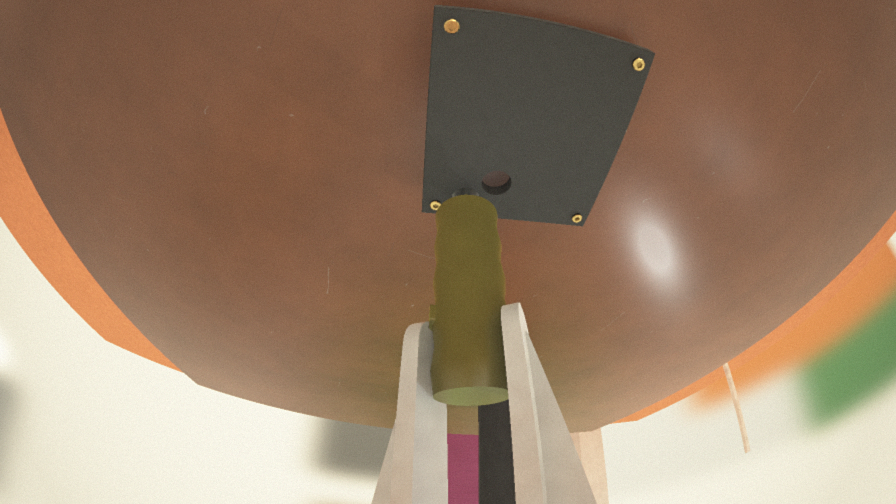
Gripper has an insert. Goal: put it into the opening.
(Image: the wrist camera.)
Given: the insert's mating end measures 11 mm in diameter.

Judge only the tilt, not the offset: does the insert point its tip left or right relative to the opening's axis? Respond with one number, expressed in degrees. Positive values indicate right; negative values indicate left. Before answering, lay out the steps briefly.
Tip at (465, 198)
50 mm back along its center line: (470, 315)
If it were straight, that would be at (468, 312)
The difference has a component of 1.6 px right
At about 3.48 px/mm, that's 1.6 / 3.48 = 0.5 mm
Its tail end leans asin(0.5 / 50) = 1° that way, so its tip points left
Answer: -1
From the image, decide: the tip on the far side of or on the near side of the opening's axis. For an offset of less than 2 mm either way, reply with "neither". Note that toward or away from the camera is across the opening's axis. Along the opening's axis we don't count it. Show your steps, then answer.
Tip at (465, 198), opening at (496, 183)
Gap along the axis ≈ 2.1 mm
Pushed straight in, it lands at (465, 194)
Its miss has a component of 8.7 px to the far side
Scale that way ≈ 2.04 px/mm
Offset = 8.7 / 2.04 = 4.3 mm
Answer: Far side
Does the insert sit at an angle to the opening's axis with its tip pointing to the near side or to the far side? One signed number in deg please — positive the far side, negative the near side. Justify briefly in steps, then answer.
If it were straight, the insert would be seen about 40° from end-on
It's seen about 42° from end-on
Its tail end leans 42 - 40 = 2° to the far side, so its tip points to the near side
Answer: -2
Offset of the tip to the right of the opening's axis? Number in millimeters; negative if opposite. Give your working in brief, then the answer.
Tip at (465, 198), opening at (496, 183)
Gap along the axis ≈ 2.1 mm
Pushed straight in, it lands at (465, 194)
Its miss has a component of 32.2 px left
Scale that way ≈ 2.61 px/mm
Offset = 32.2 / 2.61 = 12.3 mm
Answer: -12.3
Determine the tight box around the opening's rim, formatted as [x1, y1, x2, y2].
[481, 170, 511, 194]
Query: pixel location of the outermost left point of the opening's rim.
(481, 184)
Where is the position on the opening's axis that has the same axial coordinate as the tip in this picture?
(497, 186)
